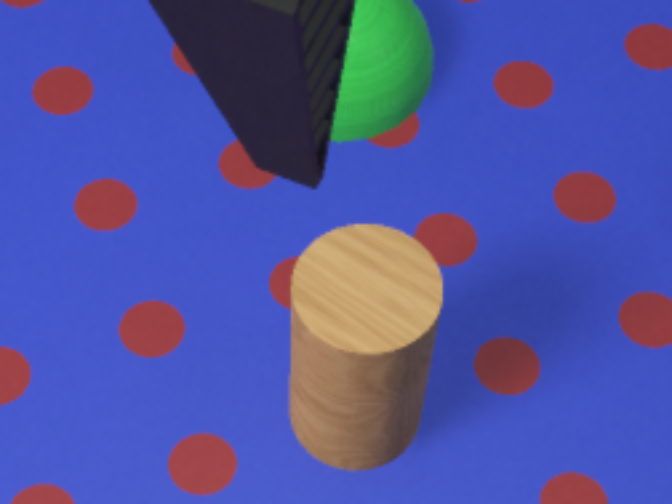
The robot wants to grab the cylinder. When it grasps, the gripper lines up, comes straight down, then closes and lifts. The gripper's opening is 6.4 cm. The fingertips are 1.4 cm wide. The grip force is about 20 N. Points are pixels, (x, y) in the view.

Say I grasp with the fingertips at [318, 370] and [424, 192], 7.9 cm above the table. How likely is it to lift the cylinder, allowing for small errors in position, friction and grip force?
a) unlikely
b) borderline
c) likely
a
